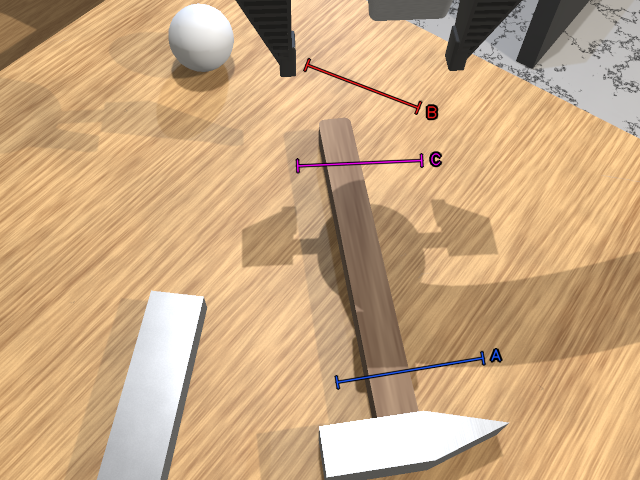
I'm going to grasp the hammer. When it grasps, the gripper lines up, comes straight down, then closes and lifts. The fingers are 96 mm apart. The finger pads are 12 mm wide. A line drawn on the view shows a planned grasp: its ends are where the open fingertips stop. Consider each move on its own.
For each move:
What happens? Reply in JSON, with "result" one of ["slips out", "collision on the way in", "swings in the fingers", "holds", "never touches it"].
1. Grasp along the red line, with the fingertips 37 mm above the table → {"result": "never touches it"}
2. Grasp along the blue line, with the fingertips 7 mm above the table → {"result": "swings in the fingers"}
